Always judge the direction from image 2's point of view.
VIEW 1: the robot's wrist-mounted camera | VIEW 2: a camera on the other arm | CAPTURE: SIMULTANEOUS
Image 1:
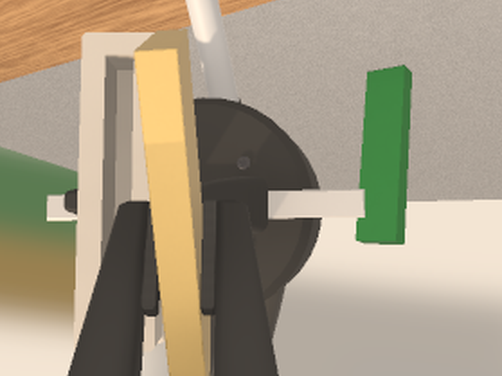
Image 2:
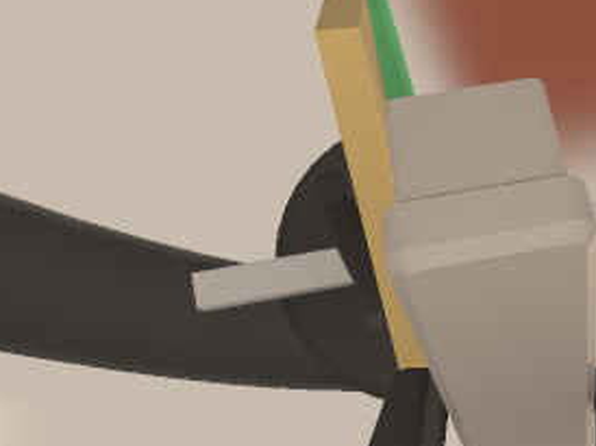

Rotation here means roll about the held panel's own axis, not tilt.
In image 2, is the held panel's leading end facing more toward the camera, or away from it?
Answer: toward

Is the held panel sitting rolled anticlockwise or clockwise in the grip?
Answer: clockwise
